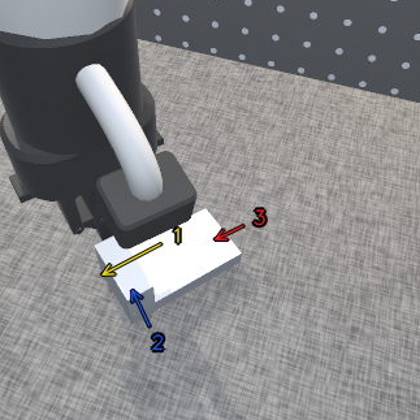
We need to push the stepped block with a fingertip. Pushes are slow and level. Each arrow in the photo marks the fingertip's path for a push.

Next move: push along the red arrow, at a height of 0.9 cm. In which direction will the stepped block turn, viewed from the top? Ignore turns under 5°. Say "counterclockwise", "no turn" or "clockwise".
no turn
